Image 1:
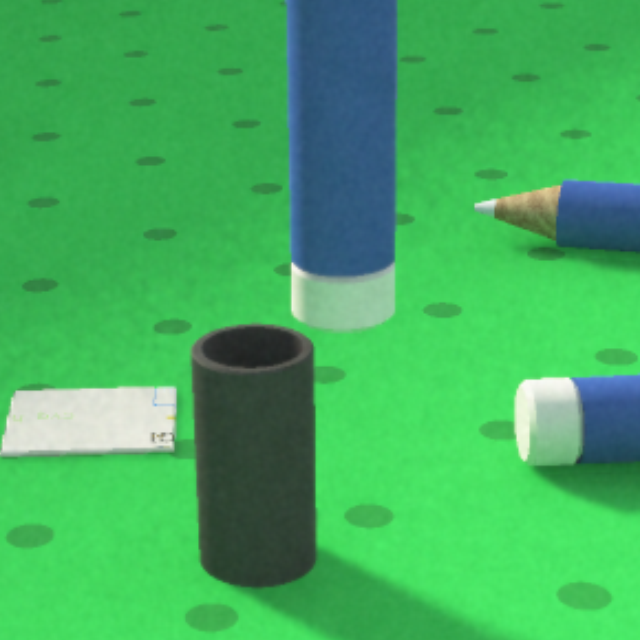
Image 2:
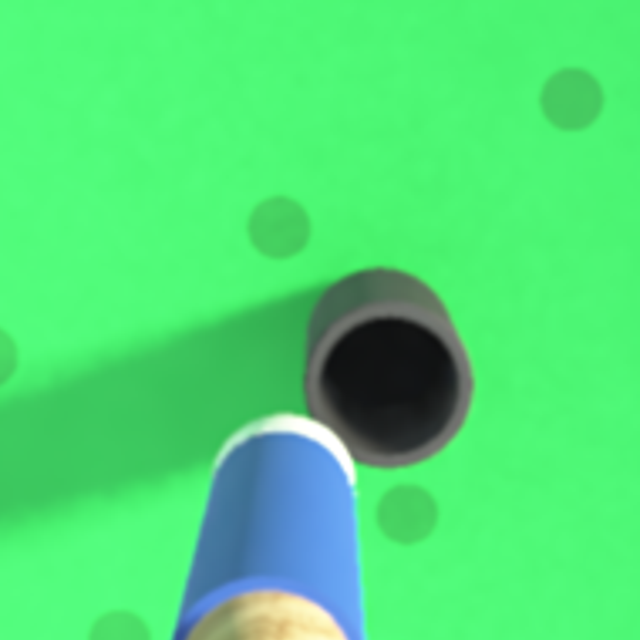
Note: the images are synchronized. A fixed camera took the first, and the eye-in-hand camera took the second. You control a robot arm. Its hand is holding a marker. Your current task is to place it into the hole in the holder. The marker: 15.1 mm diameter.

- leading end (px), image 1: [343, 315]
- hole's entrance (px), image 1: [252, 346]
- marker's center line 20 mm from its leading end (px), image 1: [342, 186]
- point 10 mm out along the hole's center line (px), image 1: [250, 286]
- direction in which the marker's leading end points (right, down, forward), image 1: [0.07, 0.91, 0.42]
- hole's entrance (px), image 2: [389, 386]
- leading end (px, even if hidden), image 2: [283, 484]
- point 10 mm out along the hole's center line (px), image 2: [392, 400]
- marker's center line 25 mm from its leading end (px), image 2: [278, 536]
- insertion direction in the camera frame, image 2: [-0.05, -0.12, 0.99]
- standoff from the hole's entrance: 7.5 mm
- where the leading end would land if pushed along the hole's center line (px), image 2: [284, 470]
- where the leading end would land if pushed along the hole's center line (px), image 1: [343, 361]

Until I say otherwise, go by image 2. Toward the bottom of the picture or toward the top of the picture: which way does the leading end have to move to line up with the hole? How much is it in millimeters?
9.3 mm up

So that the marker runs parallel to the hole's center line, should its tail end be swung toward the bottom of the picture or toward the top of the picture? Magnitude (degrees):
0°

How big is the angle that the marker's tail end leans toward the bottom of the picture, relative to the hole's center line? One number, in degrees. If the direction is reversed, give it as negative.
0

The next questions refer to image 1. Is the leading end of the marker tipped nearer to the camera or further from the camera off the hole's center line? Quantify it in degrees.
0°
